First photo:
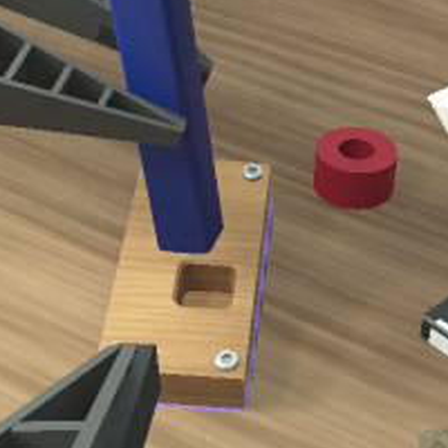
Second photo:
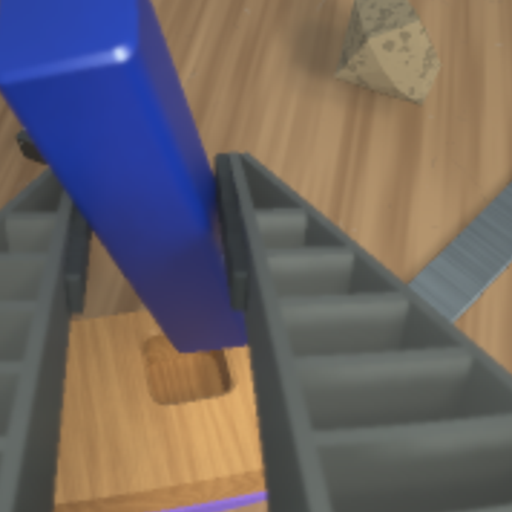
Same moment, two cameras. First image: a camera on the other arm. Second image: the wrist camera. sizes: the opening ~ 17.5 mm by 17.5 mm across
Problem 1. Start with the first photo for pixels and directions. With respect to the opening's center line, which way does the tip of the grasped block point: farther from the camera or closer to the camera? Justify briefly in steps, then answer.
If it were straight, the grasped block would be seen about 42° from end-on
It's seen about 58° from end-on
Its tail end leans 58 - 42 = 16° farther from the camera, so its tip points closer to the camera
=> closer
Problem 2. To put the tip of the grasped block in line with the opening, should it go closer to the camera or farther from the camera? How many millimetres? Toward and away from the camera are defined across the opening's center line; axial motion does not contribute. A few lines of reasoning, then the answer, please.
The first photo: tip at [191, 239], opening at [206, 283]
The second photo: tip at [212, 312], opening at [187, 361]
Let g be the gap along the axis, d the offset away from the first photo's camera, and s the offset to the right in the first photo
s ≈ -3.5 mm
In the first photo it looks 13.0 mm out along the axis: 0.64 g + 0.77 d + 0.01 s = 13.0
In the second photo it looks 9.8 mm out along the axis: 0.47 g - 0.36 d + 0.8 s = 9.8
Solving: g = 24.3 mm, d = -3.3 mm
=> 3.3 mm farther
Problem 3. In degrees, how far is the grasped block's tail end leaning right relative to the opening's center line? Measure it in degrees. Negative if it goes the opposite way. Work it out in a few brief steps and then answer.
Tip at [191, 239]
50 mm back along its center line: [163, 77]
If it were straight, that would be at [181, 106]
The difference has a component of 16.9 px left
At about 3.95 px/mm, that's 16.9 / 3.95 = 4.3 mm
Its tail end leans asin(4.3 / 50) = 5° that way, so its tip points right
=> -5
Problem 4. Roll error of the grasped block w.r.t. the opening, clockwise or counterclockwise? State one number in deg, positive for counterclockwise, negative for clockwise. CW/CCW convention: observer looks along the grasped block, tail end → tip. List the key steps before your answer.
Across its tip, its midline runs from [168, 238] to [215, 241]
Matched to the opening, that would run from [167, 240] to [216, 239]
So it's rolled about 10° clockwise
=> -10
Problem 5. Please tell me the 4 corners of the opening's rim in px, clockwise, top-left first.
[182, 260], [237, 264], [231, 307], [174, 303]
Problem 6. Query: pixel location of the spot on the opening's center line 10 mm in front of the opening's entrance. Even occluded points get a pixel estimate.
[205, 262]
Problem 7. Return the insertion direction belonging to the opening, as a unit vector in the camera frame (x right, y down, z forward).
[-0.07, 0.59, 0.80]
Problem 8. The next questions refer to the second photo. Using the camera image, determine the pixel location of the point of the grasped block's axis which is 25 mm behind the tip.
[186, 260]
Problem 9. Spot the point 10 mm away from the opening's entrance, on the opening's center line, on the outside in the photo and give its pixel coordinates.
[188, 339]
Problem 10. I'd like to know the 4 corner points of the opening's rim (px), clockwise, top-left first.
[142, 334], [217, 322], [234, 389], [156, 403]
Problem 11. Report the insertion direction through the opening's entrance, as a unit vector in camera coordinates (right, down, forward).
[0.01, 0.68, 0.74]
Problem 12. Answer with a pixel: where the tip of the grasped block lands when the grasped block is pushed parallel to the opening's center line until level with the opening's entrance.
[207, 369]
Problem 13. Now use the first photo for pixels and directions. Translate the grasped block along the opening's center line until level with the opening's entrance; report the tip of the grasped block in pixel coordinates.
[195, 292]
